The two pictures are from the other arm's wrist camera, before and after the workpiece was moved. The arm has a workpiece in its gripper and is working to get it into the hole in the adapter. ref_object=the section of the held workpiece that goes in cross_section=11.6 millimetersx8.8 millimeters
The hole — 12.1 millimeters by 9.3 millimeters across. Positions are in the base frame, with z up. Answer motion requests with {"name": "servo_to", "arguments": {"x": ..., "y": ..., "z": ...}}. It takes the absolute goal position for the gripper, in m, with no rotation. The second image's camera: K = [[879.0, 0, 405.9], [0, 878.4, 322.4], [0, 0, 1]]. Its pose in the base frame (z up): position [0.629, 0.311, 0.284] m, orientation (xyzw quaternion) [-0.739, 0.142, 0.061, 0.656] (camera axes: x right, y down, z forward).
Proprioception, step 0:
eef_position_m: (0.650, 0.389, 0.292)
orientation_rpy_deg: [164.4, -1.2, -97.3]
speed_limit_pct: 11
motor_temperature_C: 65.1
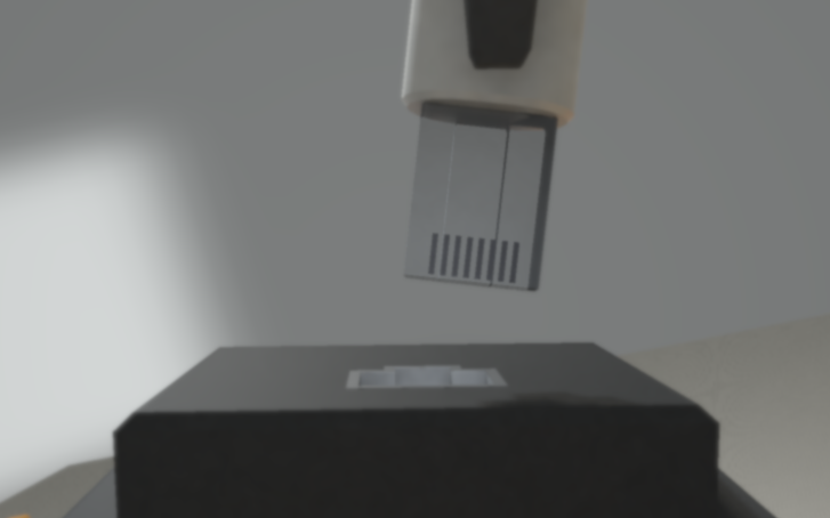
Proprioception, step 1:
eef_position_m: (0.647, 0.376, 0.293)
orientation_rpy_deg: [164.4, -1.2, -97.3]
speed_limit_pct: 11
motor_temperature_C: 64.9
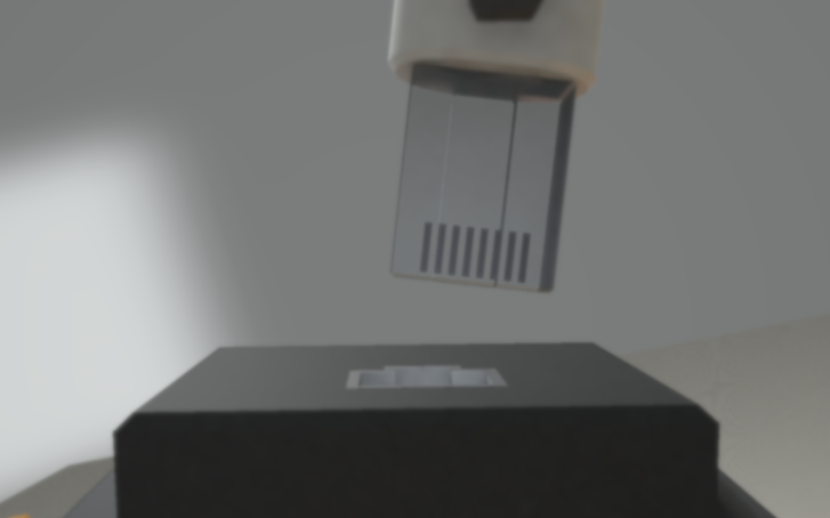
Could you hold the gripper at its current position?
{"name": "servo_to", "arguments": {"x": 0.647, "y": 0.376, "z": 0.293}}
